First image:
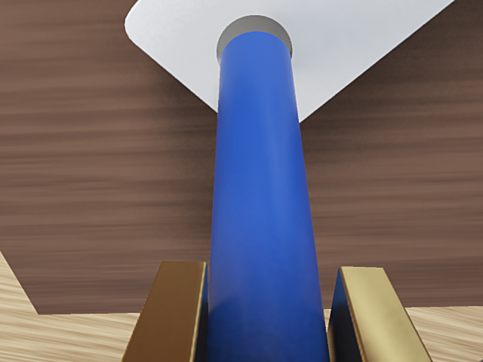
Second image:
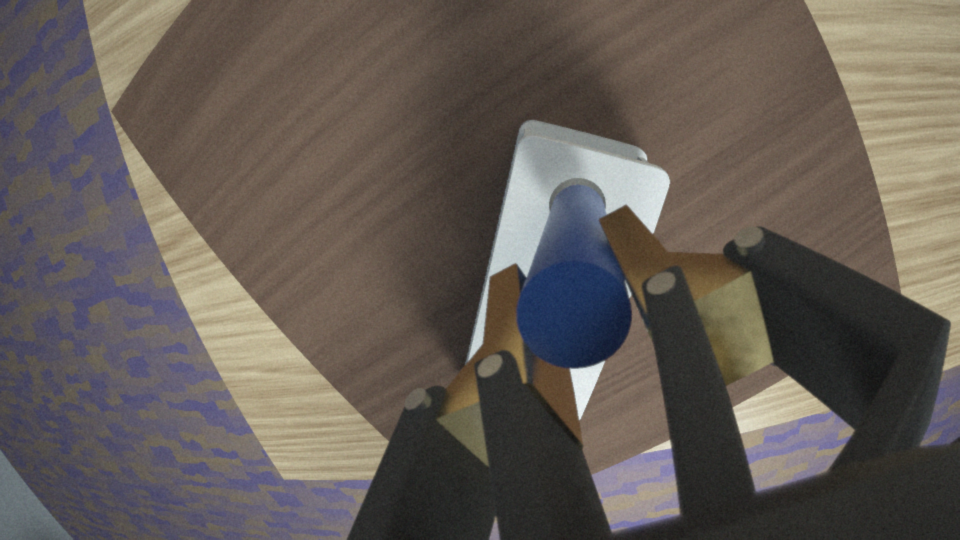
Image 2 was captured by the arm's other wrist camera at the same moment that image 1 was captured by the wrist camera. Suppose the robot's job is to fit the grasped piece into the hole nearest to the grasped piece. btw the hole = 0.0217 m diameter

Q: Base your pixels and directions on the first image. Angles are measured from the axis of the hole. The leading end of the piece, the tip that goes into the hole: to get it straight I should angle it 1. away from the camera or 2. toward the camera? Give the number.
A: 1
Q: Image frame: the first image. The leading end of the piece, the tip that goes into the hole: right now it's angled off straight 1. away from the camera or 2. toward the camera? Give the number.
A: 2
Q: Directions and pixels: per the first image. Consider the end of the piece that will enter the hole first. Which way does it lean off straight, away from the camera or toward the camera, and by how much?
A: Toward the camera, 10°
